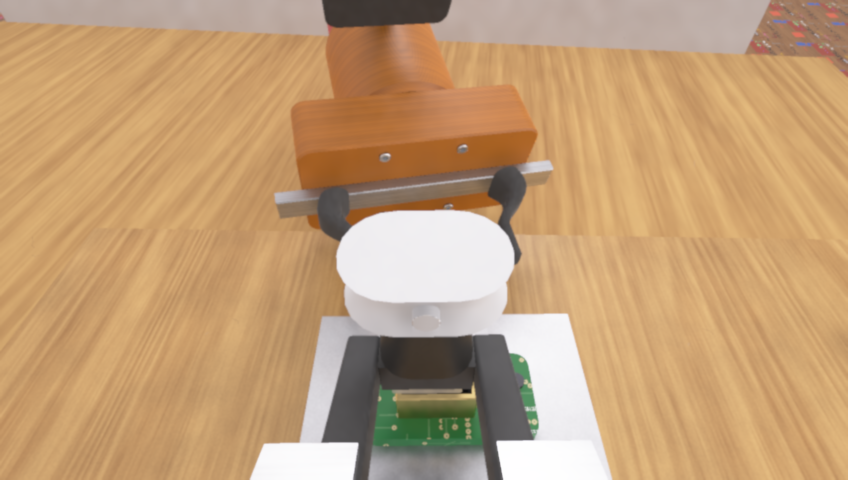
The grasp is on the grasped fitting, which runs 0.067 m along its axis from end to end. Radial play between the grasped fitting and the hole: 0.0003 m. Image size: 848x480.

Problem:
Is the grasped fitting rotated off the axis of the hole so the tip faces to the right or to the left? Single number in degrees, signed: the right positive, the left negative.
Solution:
0.0
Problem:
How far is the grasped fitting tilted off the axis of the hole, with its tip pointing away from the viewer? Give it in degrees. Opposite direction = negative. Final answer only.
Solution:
0.0
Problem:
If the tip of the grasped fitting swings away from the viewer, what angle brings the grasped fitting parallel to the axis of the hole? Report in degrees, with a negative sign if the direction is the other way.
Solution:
0.0
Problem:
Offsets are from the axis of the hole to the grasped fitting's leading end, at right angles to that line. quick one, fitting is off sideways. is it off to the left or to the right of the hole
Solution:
to the left
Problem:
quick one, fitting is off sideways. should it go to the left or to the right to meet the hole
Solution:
to the right
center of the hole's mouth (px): [436, 383]
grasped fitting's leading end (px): [426, 384]
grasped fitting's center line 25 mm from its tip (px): [426, 345]
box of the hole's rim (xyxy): [401, 373, 472, 394]
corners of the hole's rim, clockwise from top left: [401, 374], [470, 373], [472, 393], [401, 394]
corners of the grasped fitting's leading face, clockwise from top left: [395, 376], [458, 375], [459, 392], [394, 393]
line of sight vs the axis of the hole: 27.0°
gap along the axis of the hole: 0.2 mm
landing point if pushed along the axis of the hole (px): [426, 384]
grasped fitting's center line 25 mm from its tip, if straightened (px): [426, 345]
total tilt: 0.1°
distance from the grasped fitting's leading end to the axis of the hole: 3.3 mm
